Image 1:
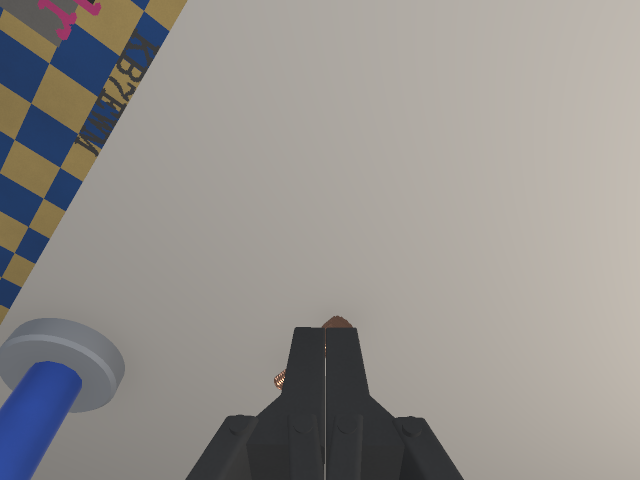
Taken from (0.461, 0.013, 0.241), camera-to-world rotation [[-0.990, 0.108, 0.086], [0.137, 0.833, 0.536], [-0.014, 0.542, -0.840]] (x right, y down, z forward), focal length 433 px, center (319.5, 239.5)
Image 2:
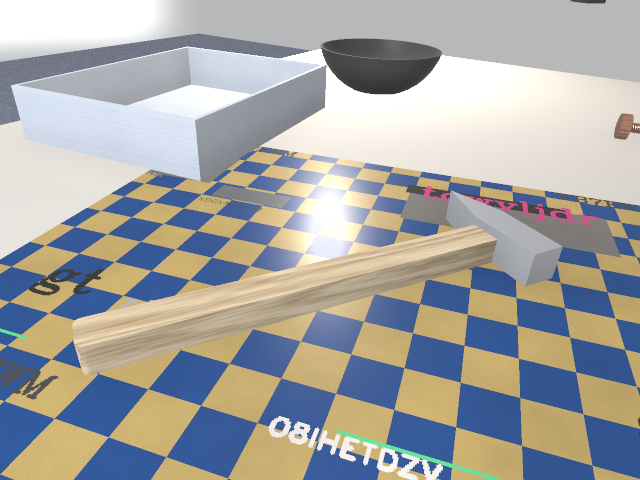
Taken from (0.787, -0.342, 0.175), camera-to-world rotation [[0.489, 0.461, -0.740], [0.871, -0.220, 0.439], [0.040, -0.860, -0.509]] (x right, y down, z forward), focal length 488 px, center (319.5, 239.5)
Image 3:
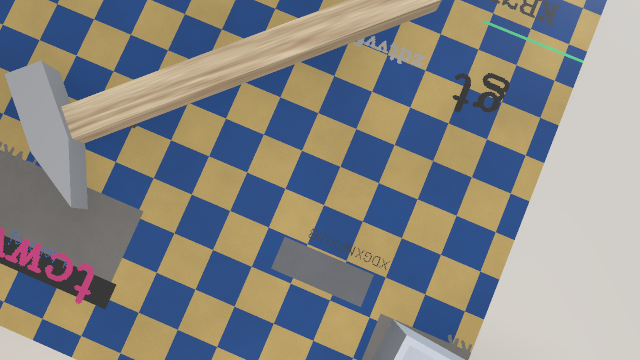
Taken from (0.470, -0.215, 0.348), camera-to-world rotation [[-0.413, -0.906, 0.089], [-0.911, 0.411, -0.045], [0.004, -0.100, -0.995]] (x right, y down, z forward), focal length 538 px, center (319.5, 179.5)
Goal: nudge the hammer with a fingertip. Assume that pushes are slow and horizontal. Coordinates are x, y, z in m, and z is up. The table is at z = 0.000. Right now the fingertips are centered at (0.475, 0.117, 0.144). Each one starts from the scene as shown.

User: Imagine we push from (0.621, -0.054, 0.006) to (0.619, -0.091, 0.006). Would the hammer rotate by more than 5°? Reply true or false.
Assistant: true

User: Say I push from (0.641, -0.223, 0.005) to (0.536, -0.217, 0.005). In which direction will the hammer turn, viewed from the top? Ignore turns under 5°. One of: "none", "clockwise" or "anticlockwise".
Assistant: clockwise

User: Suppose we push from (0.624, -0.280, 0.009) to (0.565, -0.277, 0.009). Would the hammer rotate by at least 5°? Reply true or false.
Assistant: true
